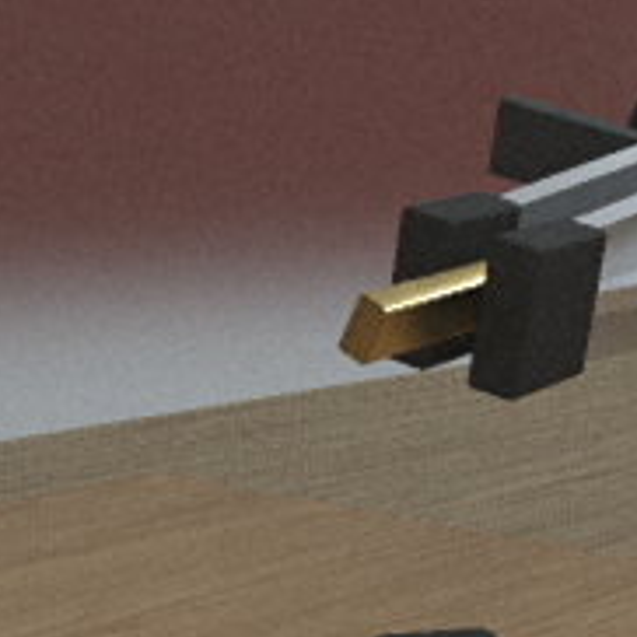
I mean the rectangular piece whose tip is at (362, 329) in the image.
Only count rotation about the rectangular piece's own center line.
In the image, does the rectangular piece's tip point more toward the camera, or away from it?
Toward
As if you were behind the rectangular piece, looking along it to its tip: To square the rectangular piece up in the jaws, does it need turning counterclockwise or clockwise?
Clockwise
